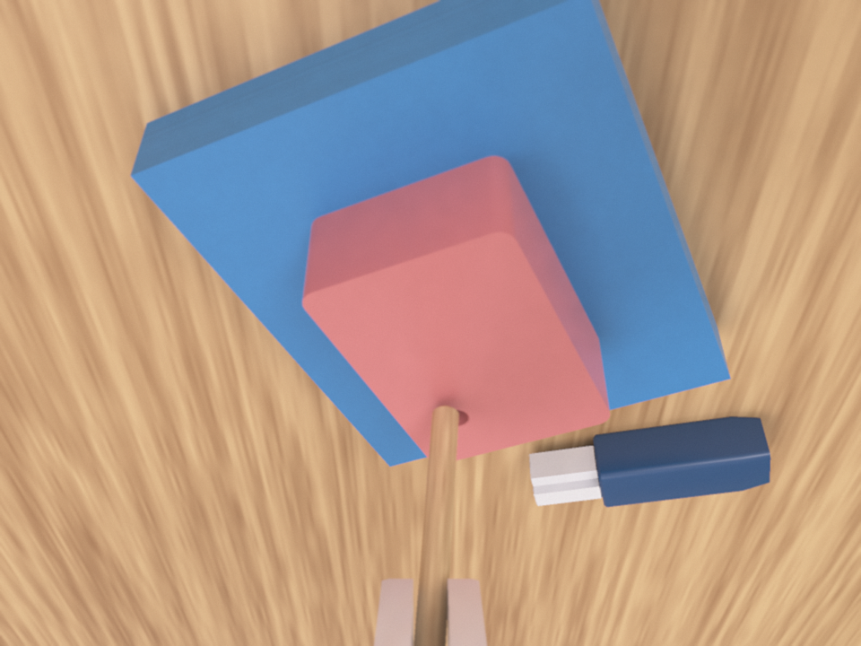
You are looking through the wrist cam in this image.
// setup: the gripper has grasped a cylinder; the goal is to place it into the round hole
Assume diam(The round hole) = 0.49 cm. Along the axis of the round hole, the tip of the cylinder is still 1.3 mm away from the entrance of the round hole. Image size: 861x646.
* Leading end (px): [445, 411]
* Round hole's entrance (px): [454, 419]
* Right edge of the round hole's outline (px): [468, 419]
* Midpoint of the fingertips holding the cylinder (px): [430, 599]
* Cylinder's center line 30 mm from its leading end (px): [434, 575]
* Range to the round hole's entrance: 16.7 cm
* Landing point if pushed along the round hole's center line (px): [445, 405]
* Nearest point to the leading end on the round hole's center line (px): [454, 425]
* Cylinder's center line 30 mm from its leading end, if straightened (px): [447, 576]
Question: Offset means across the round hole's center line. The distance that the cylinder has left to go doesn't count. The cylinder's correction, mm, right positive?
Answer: 1 mm
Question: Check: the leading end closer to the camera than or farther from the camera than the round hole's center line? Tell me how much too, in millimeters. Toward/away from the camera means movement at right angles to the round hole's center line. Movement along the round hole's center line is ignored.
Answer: Closer, 4 mm
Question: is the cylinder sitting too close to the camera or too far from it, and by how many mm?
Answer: too close to the camera, 4 mm
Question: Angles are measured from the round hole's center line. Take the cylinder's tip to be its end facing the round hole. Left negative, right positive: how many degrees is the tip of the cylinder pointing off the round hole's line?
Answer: 4°
